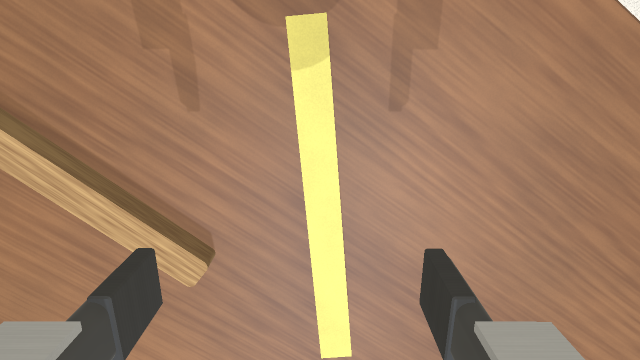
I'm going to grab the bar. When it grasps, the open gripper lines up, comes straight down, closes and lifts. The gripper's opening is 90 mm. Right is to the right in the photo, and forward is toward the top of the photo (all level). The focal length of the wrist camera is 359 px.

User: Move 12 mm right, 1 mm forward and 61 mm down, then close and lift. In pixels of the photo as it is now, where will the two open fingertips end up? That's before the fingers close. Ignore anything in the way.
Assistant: (234, 207) and (413, 207)

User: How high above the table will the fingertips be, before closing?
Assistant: 15 mm

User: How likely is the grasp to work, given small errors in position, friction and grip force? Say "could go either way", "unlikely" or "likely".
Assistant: likely
